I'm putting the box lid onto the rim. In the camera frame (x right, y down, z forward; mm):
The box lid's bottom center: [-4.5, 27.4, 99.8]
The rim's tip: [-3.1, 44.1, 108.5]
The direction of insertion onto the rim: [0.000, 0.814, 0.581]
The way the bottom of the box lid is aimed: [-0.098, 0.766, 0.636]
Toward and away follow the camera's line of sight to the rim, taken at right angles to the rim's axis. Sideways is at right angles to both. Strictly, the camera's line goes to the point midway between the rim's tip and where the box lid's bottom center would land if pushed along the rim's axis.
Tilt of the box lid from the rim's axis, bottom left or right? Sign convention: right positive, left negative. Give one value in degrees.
-5.4
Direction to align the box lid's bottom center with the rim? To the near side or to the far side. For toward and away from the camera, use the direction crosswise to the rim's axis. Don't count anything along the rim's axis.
Near side
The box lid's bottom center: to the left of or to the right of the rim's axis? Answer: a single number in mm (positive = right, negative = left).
-1.2
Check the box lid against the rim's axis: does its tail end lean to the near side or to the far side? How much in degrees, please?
4.5 degrees to the near side
